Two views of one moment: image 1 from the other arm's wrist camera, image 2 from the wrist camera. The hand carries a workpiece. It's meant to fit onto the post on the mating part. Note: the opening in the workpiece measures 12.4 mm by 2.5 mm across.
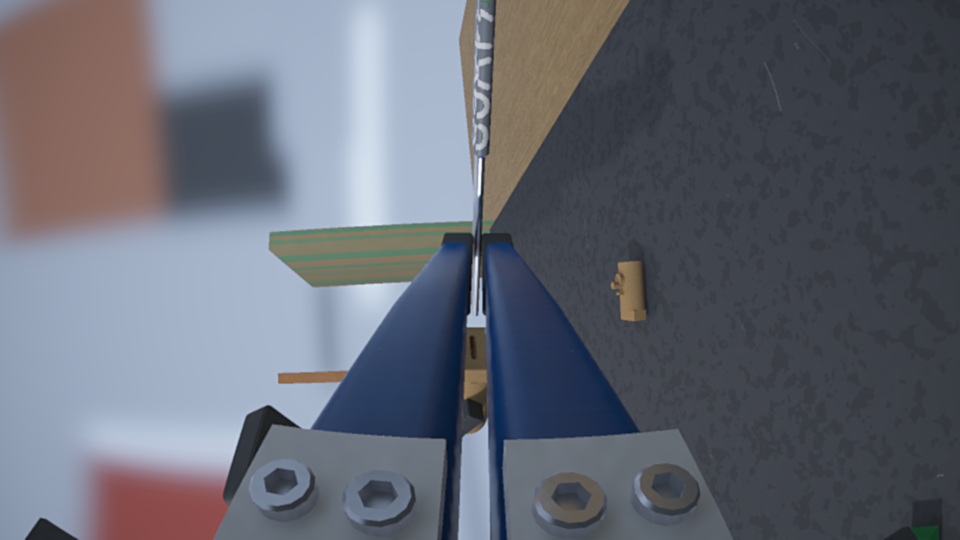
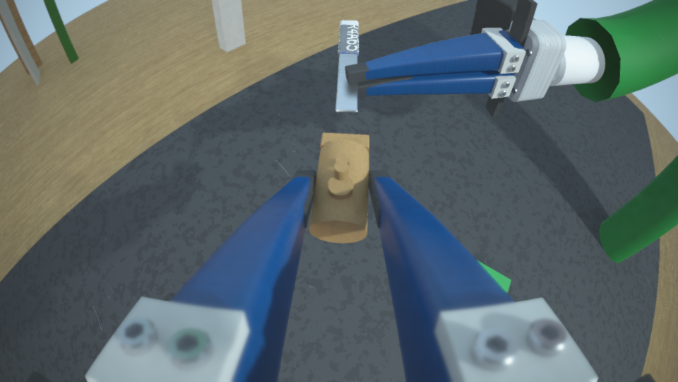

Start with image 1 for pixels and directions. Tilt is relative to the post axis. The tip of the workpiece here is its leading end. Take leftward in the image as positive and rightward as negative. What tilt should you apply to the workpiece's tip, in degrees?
3°
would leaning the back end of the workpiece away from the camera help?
no
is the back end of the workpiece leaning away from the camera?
yes
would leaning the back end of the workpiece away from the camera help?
no
